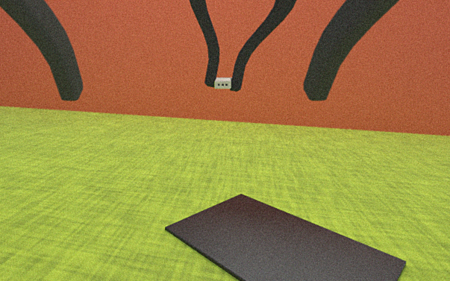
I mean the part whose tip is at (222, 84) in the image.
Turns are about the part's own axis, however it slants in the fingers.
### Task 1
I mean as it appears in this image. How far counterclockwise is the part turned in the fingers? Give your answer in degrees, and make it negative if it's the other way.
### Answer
10.7
